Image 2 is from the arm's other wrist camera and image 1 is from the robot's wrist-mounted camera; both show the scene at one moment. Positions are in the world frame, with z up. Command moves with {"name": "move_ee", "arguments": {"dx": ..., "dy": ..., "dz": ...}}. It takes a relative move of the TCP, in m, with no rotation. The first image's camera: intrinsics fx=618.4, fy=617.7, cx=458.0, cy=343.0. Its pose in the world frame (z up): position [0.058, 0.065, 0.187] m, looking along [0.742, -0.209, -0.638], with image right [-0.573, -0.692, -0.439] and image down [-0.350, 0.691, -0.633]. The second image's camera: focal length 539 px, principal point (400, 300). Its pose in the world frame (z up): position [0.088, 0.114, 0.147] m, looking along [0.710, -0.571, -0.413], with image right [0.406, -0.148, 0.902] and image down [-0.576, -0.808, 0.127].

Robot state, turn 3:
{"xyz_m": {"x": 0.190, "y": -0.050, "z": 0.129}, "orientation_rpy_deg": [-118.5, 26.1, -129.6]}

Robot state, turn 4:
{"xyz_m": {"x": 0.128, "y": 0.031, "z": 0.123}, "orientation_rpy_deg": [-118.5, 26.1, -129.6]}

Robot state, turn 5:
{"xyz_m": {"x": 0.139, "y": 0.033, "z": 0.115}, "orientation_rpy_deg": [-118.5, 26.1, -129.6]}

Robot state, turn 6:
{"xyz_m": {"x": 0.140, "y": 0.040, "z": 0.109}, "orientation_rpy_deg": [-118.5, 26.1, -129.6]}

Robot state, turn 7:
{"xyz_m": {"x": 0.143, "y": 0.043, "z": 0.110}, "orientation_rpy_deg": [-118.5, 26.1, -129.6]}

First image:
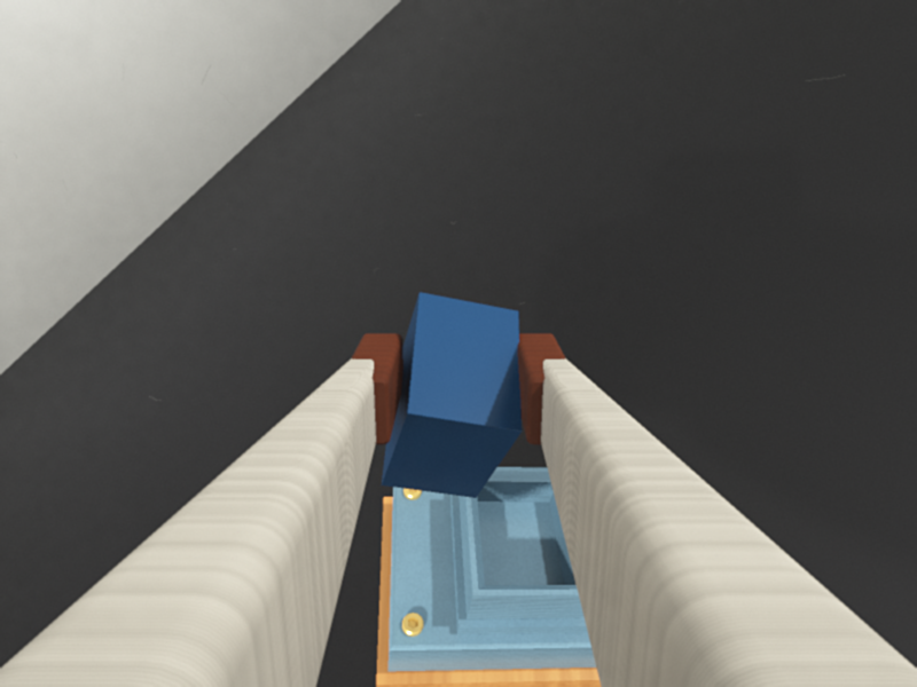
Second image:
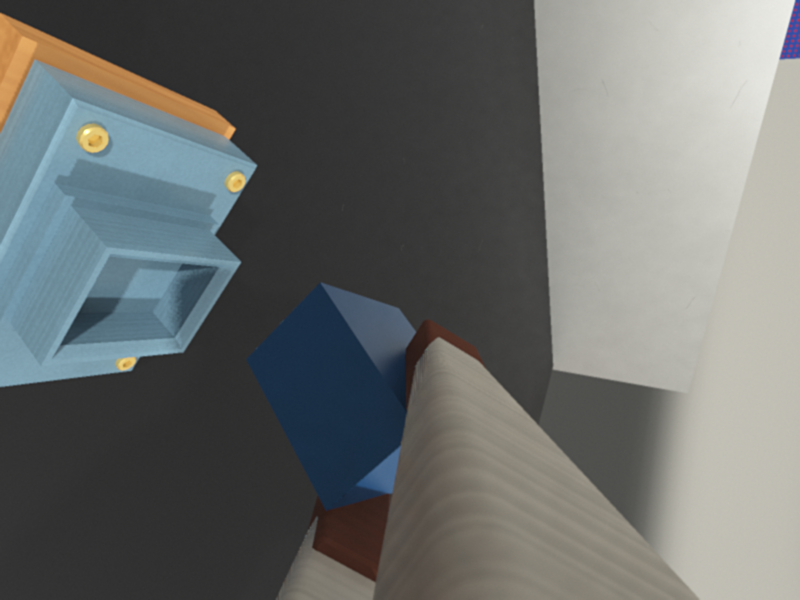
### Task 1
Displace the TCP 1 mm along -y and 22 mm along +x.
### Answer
{"name": "move_ee", "arguments": {"dx": 0.022, "dy": -0.001, "dz": 0.000}}
